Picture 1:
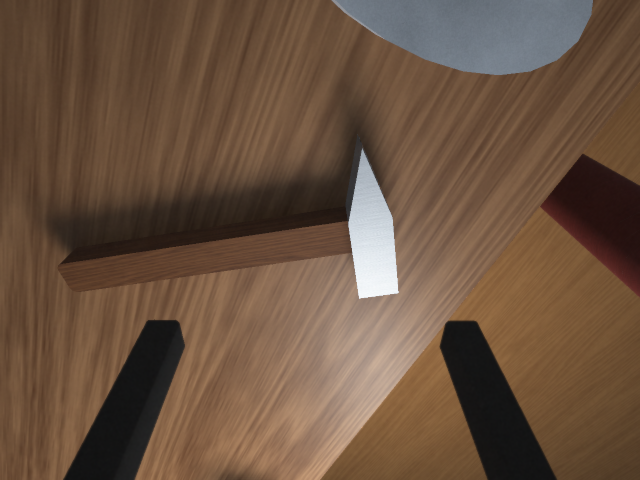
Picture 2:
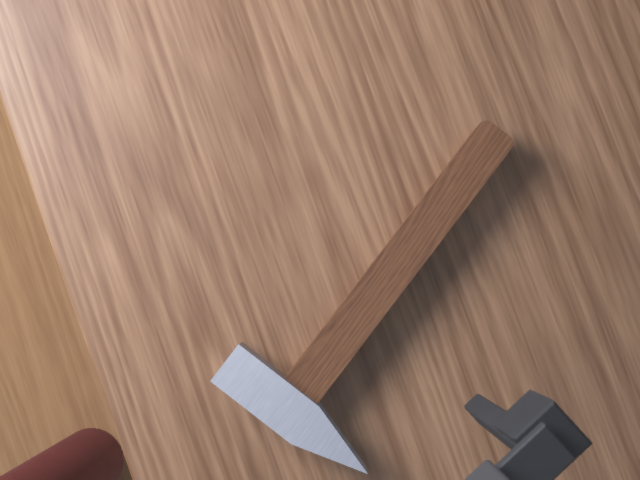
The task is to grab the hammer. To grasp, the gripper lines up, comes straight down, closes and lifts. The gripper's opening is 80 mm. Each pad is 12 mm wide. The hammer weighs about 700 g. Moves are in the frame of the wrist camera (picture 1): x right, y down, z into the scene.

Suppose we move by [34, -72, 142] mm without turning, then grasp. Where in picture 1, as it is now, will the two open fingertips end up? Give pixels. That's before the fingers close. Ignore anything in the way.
[308, 175] and [426, 176]

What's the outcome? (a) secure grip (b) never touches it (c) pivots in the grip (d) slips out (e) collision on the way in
c

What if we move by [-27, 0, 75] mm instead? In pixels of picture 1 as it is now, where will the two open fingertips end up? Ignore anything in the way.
[182, 295] and [340, 296]

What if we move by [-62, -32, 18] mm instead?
[27, 227] and [251, 229]

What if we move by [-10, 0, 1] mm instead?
[154, 329] and [408, 330]

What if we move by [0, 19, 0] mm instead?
[184, 392] and [440, 392]

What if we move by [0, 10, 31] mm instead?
[211, 338] and [416, 339]

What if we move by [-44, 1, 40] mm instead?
[112, 308] and [306, 309]

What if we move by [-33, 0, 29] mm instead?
[126, 312] and [333, 313]

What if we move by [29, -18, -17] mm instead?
[270, 279] and [567, 280]
